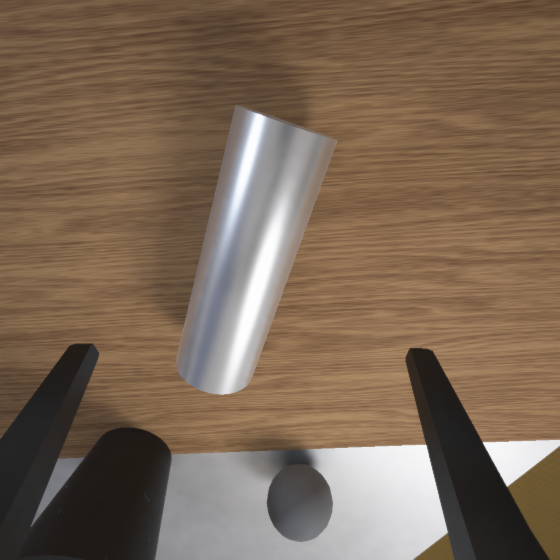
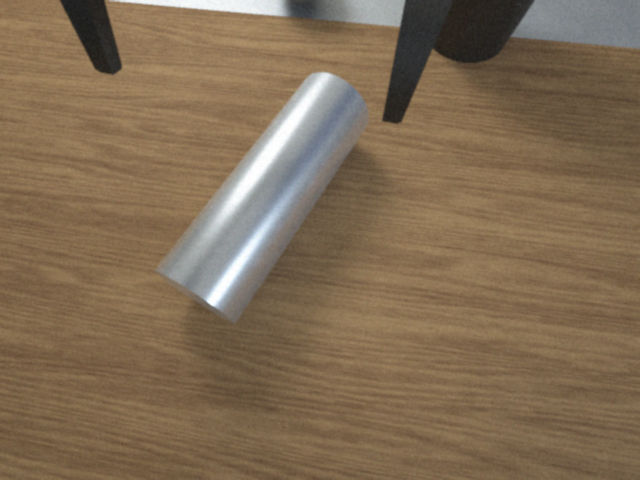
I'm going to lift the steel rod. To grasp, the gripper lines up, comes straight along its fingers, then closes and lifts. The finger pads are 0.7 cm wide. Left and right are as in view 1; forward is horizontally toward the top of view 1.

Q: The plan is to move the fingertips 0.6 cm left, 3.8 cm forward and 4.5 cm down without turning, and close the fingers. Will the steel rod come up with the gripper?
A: No.

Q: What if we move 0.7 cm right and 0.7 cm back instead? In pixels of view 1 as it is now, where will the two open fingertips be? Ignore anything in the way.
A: (121, 365) and (425, 369)
